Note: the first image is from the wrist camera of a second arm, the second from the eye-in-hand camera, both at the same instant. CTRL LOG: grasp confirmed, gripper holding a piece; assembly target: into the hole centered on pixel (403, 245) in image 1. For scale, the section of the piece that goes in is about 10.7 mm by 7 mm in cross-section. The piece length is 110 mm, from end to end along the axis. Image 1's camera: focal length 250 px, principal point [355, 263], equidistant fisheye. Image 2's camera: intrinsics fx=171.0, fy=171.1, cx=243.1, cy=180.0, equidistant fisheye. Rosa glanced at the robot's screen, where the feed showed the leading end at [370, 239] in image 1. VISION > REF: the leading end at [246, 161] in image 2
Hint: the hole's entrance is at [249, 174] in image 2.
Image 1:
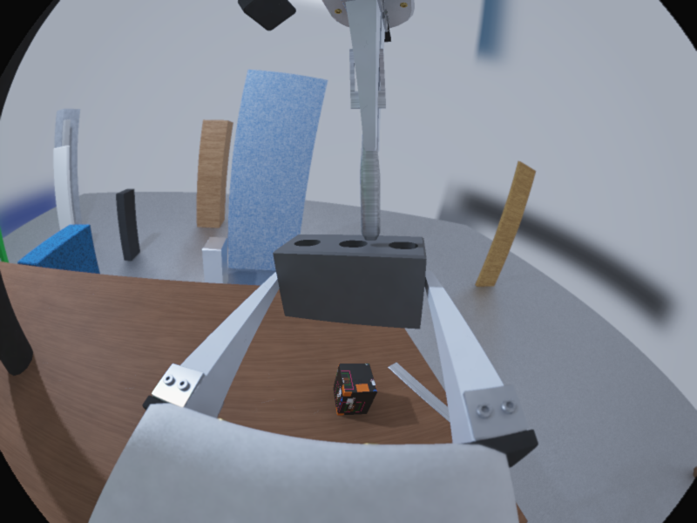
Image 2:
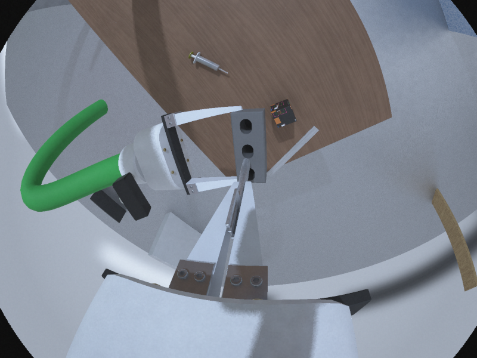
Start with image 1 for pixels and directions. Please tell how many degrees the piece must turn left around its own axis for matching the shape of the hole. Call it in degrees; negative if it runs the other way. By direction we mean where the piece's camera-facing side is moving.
+10
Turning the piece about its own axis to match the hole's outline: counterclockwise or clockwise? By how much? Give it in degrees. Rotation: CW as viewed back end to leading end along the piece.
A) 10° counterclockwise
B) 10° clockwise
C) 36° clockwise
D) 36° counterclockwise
B
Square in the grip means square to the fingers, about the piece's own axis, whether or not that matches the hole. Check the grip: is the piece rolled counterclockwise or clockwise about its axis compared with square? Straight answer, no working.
counterclockwise
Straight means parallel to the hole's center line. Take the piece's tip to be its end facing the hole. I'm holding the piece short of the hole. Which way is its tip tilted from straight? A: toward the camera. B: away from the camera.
A
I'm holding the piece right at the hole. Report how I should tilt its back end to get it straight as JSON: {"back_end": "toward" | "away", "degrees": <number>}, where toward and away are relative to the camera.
{"back_end": "toward", "degrees": 3}
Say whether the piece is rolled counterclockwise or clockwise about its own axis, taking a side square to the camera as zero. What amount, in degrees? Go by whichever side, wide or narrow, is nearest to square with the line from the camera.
counterclockwise, 1°
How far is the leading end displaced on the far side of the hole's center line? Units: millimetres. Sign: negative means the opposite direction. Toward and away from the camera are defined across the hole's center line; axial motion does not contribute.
+0.6
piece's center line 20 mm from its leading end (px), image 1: [370, 203]
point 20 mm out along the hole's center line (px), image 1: [403, 209]
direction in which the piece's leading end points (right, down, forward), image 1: [0.02, 0.94, 0.33]
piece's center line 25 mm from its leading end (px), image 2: [244, 171]
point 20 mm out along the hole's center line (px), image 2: [246, 182]
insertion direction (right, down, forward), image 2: [0.16, -0.48, 0.86]
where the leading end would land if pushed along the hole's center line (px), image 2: [247, 160]
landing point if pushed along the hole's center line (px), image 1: [370, 244]
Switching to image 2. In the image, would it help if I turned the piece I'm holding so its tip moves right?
Yes
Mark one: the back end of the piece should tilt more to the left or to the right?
left
